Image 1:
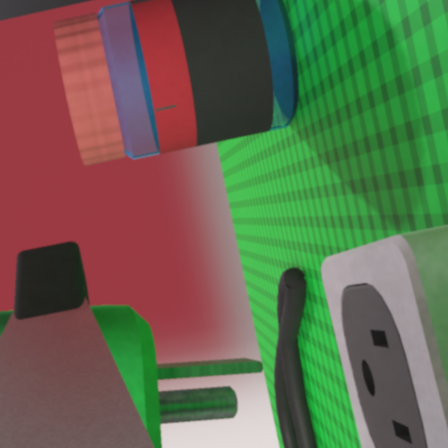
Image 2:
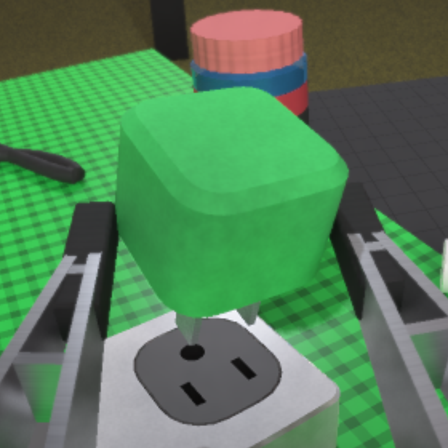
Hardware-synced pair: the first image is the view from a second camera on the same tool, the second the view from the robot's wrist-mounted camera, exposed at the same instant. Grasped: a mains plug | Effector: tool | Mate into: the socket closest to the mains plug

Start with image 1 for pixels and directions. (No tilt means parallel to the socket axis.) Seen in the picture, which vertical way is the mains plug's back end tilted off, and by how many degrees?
Up, 6°
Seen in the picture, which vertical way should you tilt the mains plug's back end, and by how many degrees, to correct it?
Down, 6°
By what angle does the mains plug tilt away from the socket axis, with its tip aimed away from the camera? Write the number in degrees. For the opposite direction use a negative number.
13
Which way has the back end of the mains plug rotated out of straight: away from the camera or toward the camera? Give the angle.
Toward the camera, 13°
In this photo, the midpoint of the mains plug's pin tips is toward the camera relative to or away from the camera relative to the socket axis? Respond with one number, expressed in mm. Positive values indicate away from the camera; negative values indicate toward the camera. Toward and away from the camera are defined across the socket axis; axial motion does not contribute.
-1.8
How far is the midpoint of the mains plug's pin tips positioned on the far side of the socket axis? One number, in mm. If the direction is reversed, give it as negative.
-1.8
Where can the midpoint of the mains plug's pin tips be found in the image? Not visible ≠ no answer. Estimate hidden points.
x=246, y=407
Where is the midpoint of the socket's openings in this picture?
x=379, y=381
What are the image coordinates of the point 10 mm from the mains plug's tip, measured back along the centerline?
x=178, y=412
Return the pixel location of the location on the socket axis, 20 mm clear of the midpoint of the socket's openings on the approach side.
x=241, y=407
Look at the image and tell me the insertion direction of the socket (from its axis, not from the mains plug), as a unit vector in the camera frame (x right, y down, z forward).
[0.98, -0.20, -0.06]
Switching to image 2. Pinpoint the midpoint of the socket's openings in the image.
x=206, y=367
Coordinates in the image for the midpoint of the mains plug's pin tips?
x=202, y=306
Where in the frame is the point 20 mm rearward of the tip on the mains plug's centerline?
x=216, y=232
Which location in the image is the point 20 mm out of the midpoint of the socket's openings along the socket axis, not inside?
x=196, y=300
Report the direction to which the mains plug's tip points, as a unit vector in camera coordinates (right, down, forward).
[-0.15, 0.90, 0.42]
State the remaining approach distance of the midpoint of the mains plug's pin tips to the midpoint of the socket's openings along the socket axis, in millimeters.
19.4 mm
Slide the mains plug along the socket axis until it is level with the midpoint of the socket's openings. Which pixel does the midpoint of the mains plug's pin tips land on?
x=210, y=371
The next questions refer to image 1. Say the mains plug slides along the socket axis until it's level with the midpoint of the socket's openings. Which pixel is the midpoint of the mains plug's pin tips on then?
x=383, y=381
